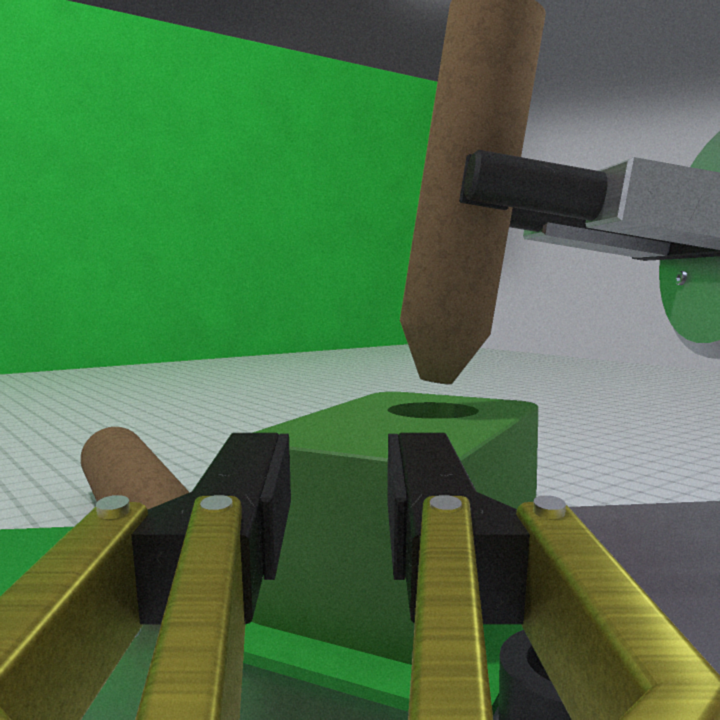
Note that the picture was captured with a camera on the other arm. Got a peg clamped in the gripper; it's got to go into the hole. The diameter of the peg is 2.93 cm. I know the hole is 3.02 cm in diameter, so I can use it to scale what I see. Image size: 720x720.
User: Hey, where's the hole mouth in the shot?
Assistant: [432, 409]

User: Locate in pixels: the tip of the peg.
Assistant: [436, 381]

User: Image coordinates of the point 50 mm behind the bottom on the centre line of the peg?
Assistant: [461, 225]

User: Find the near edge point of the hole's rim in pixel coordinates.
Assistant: [432, 418]

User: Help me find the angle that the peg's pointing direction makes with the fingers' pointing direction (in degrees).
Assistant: 90°

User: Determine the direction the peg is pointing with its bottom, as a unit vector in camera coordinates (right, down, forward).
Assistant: [-0.15, 0.98, 0.10]

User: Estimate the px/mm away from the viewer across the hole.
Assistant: 0.5

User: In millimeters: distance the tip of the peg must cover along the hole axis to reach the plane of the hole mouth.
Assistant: 10.4 mm

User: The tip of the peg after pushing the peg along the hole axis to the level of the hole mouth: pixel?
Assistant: [435, 413]

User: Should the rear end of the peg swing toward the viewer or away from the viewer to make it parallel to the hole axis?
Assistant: Toward

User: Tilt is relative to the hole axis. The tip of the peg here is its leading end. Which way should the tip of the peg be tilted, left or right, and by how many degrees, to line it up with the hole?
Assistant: Right, 9 degrees

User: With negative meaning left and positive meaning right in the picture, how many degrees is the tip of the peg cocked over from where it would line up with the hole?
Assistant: -9°

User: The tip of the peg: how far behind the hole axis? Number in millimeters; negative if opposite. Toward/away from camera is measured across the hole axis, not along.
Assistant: -5.7

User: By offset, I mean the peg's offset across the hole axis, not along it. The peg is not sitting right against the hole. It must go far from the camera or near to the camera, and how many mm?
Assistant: Far from the camera, by 5.7 mm.

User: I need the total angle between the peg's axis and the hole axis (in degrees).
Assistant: 9°
